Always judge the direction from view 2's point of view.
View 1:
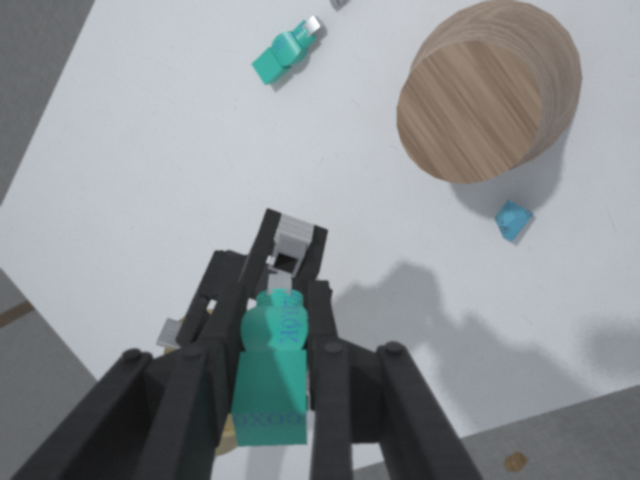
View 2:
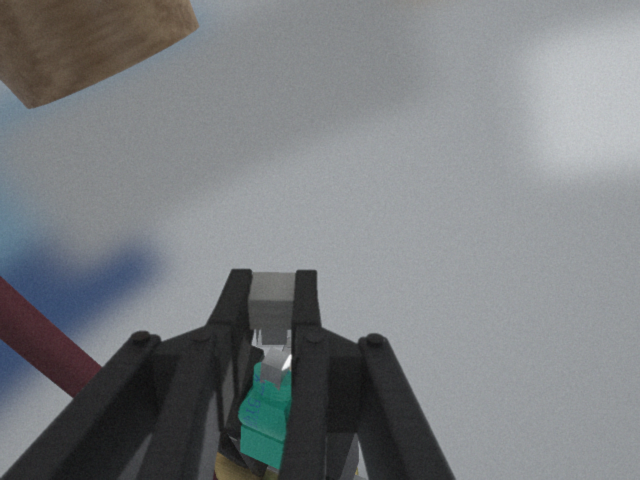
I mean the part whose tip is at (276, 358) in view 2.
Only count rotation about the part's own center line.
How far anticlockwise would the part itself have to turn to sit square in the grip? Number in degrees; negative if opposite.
0
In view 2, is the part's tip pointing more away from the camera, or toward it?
Toward
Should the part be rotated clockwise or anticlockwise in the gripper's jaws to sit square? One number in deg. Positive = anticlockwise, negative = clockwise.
0
